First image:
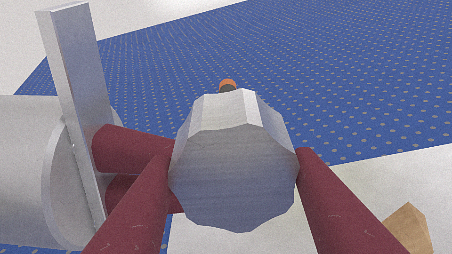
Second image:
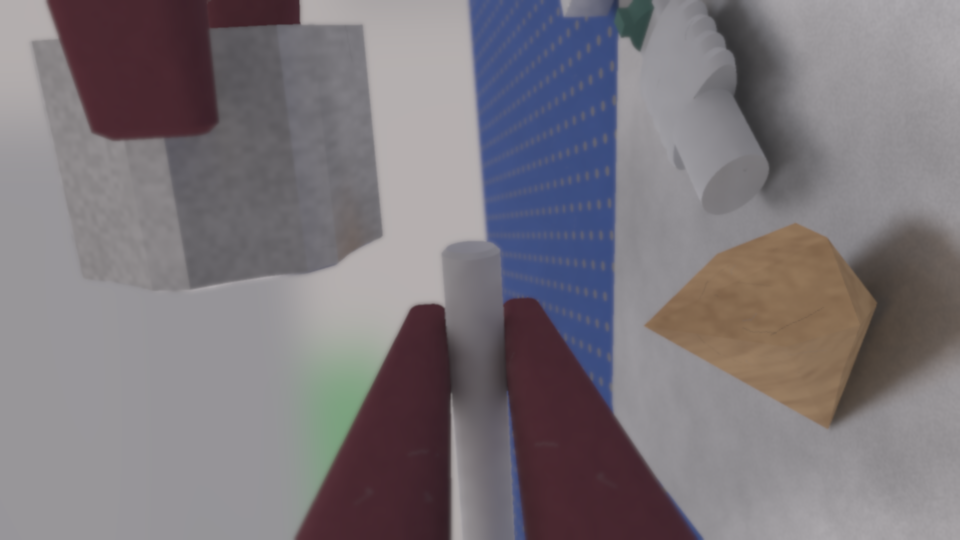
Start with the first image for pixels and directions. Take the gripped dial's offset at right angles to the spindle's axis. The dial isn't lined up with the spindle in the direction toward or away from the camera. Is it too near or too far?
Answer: Too near
